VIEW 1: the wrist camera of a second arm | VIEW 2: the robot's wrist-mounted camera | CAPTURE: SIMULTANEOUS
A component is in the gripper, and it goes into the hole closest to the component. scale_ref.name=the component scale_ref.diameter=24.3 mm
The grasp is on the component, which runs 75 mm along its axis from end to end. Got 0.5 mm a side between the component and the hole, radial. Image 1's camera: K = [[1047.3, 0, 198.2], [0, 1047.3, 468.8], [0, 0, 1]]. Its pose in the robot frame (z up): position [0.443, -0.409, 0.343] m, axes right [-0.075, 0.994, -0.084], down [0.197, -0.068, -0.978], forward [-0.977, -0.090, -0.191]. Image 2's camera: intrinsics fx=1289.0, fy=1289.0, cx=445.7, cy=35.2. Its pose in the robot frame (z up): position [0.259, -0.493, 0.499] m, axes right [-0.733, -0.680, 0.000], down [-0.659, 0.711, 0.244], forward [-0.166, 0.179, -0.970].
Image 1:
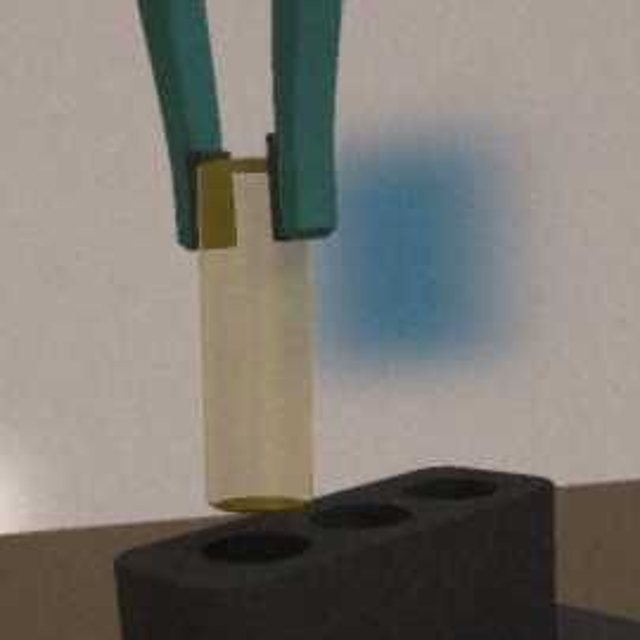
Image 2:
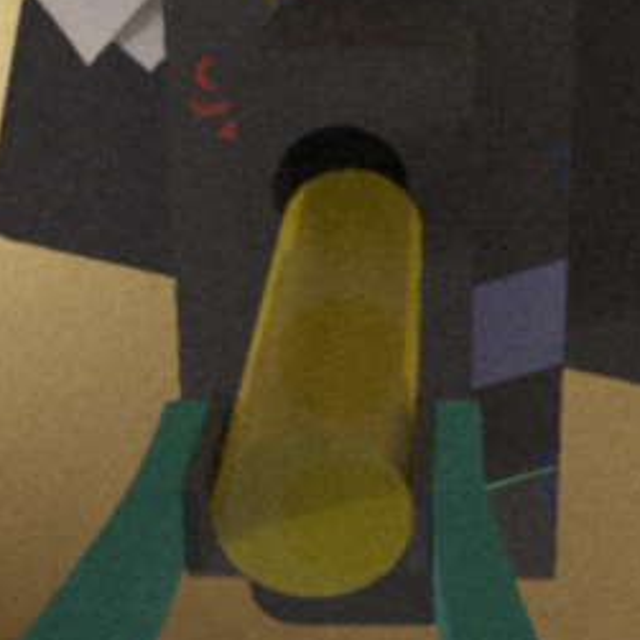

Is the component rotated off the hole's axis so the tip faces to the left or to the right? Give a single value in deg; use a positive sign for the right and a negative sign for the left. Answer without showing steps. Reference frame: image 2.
-1
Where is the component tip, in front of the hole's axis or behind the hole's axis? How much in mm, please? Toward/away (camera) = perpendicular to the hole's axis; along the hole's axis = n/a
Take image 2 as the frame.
behind, 4 mm
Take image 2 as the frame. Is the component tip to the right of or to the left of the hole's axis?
right
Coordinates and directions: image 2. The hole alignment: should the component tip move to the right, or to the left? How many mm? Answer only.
left, 3 mm
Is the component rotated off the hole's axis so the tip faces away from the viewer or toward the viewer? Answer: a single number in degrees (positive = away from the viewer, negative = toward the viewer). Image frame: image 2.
-4
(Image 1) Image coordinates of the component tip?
(259, 504)
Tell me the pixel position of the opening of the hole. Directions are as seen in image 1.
(256, 547)
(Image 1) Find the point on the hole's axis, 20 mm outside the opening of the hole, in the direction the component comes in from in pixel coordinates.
(249, 460)
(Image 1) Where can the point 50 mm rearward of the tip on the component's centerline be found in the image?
(254, 281)
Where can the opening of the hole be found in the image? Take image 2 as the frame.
(341, 191)
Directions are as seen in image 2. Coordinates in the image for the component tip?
(352, 230)
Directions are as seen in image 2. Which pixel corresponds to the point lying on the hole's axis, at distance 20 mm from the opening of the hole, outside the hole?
(332, 234)
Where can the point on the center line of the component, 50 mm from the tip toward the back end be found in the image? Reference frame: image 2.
(329, 396)
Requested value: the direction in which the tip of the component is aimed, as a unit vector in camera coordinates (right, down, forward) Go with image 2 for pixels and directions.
[0.00, -0.31, 0.95]
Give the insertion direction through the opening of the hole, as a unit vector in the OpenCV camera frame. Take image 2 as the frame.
[0.00, -0.24, 0.97]
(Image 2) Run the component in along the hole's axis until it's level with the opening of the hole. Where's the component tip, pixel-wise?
(355, 212)
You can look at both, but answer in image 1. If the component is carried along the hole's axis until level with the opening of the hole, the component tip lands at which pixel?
(262, 541)
